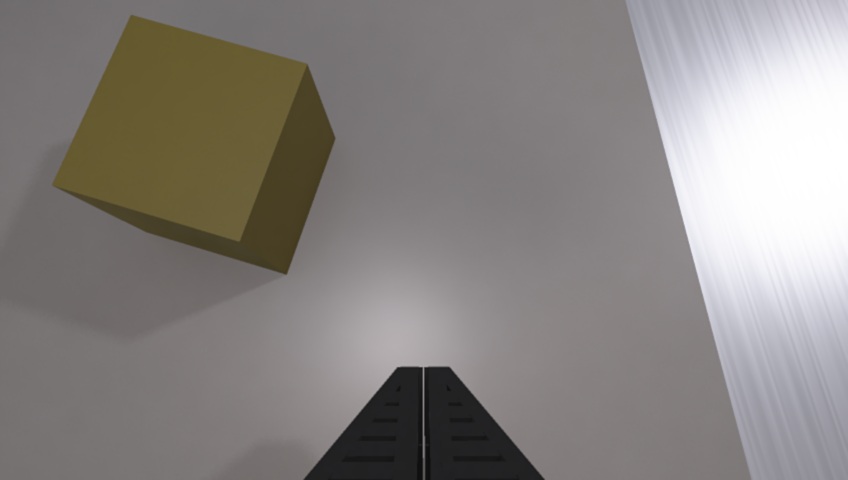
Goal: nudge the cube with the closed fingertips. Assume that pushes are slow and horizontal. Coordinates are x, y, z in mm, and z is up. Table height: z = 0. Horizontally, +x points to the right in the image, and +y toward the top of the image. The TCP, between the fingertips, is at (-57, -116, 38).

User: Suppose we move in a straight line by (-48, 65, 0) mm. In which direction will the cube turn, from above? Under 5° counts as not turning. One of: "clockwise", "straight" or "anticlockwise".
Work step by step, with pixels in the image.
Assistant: The push goes from (423, 384) to (219, 96).
In the image, it goes mostly up.
The center of mass is at (216, 158). Projected to the push's height, it's at (191, 132).
The push's line passes right of the center of mass.
Pushing up, right of the center of mass, turns it counterclockwise.
Answer: anticlockwise
